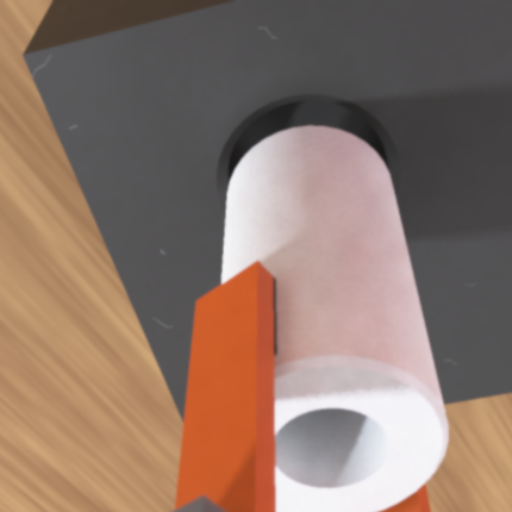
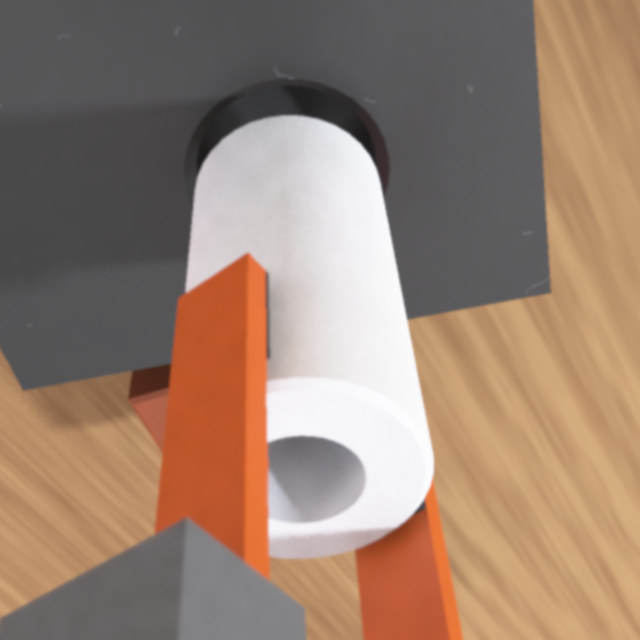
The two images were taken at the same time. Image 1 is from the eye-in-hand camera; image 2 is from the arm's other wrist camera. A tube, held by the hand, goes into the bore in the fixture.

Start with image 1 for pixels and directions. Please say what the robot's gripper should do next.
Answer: It's lined up and straight, so guide it straight in.
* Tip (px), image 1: (310, 202)
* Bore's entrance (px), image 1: (308, 181)
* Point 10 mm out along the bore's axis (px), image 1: (310, 210)
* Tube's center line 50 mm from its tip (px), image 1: (325, 399)
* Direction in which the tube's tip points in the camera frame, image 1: [0.00, -0.64, 0.77]
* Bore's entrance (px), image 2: (286, 175)
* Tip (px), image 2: (287, 200)
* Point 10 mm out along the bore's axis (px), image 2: (287, 208)
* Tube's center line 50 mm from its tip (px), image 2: (298, 424)
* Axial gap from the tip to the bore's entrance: 8 mm
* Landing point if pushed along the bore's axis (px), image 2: (286, 176)
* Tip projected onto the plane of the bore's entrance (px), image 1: (308, 181)
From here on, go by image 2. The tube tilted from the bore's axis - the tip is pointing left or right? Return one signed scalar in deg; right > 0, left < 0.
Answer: 0
